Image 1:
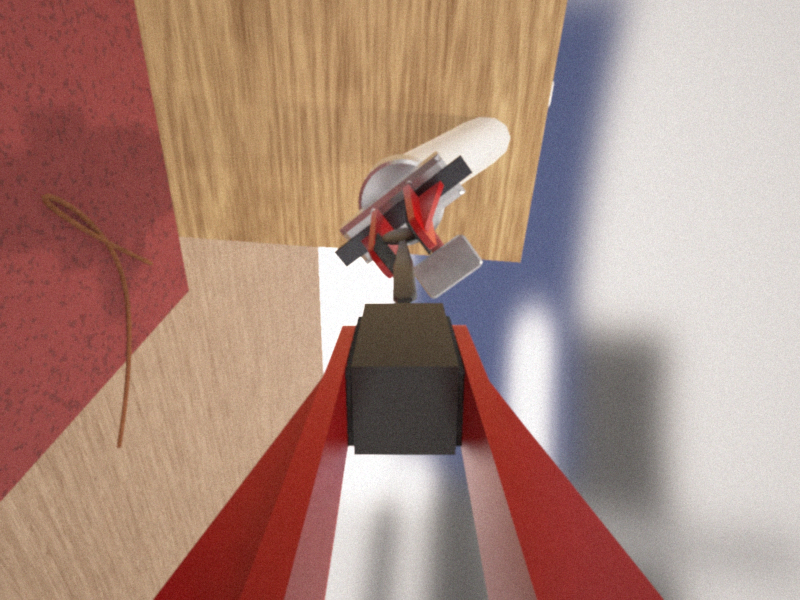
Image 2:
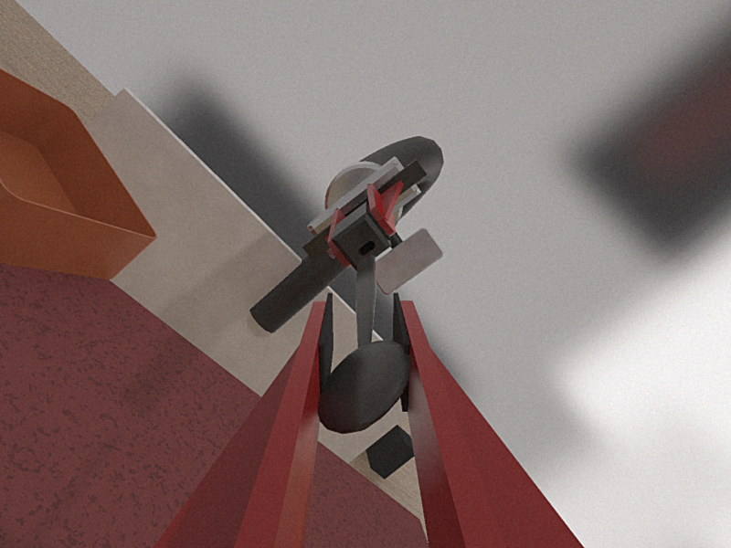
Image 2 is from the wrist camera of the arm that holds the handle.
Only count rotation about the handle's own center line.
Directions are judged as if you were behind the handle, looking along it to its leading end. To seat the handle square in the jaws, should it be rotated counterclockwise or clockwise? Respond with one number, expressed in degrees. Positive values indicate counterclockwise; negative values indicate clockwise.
-28
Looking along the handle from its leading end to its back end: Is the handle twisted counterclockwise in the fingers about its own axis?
no
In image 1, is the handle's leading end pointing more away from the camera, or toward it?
toward
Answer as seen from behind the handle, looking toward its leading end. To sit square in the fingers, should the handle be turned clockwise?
yes
